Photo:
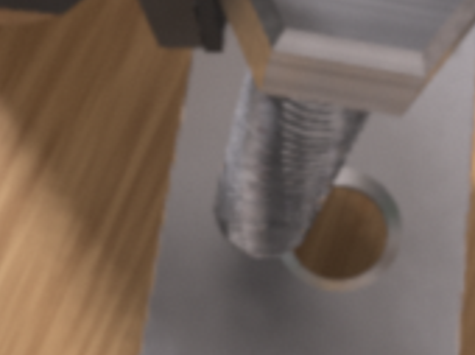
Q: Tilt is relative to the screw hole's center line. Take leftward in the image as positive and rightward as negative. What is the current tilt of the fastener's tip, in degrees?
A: 7.0°
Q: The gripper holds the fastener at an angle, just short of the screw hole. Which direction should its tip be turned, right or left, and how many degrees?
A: Right, 7.0 degrees
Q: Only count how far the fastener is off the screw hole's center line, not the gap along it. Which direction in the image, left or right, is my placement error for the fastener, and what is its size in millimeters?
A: Left, 9 mm
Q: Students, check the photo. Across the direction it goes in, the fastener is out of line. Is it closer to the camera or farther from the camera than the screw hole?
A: Closer
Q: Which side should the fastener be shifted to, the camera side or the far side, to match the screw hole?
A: The far side, 2 mm.
